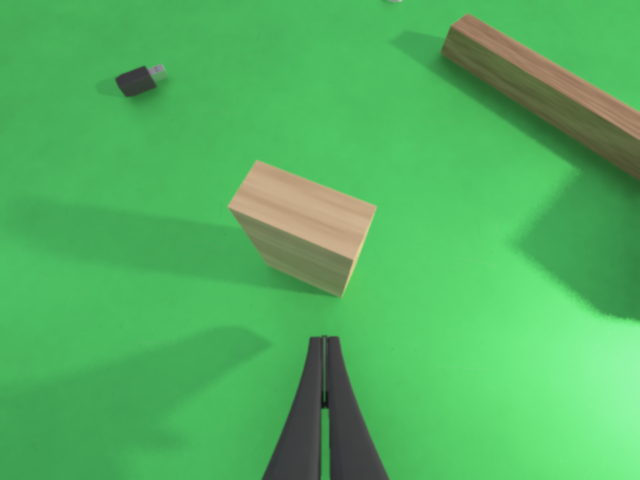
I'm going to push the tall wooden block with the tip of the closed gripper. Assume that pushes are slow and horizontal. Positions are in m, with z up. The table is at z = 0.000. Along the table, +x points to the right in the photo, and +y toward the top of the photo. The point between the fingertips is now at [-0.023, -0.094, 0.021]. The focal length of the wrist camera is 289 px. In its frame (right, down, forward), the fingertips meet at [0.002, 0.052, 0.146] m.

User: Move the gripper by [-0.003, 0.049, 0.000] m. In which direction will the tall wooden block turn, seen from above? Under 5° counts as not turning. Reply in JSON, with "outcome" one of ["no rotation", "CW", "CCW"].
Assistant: {"outcome": "CCW"}

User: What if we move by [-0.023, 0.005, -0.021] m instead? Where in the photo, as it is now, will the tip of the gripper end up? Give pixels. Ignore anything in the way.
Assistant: [284, 336]

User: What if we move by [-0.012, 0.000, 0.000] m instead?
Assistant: [301, 343]

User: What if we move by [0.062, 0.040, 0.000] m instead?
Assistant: [437, 266]

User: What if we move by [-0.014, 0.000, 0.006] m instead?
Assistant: [295, 343]
